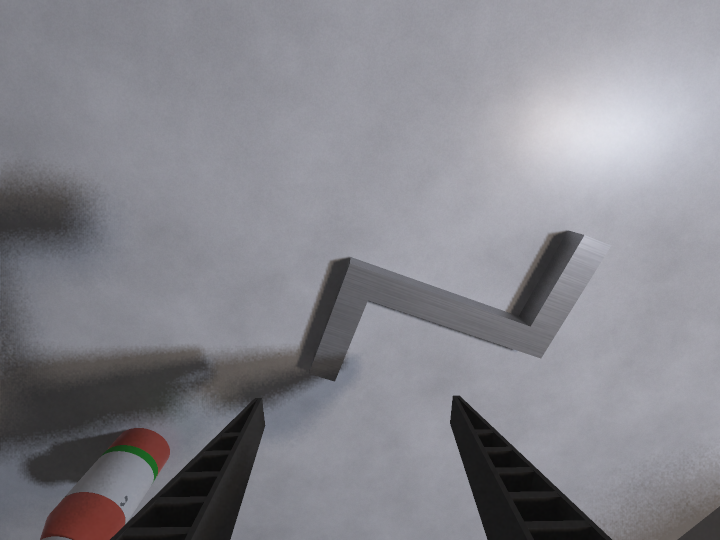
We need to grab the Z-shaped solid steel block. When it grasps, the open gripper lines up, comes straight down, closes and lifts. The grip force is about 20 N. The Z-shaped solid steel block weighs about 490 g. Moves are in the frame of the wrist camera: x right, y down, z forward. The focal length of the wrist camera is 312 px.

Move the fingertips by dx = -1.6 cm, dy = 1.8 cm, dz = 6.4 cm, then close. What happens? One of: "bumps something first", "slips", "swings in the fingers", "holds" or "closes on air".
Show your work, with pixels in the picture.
Open fingertips: (269, 395) and (399, 394)
Their height above the table: 0.9 cm
Way in: clear.
Between the pads: nothing. They close 0.7 cm to the side of it.
Answer: closes on air

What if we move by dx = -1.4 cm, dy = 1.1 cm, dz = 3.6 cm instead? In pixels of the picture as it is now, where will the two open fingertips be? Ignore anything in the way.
(259, 402) and (410, 401)

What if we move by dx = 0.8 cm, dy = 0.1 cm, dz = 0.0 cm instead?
(281, 414) and (469, 411)

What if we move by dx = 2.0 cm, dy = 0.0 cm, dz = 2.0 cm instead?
(313, 394) and (478, 392)

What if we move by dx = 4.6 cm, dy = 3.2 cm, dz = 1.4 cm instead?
(363, 463) and (533, 460)
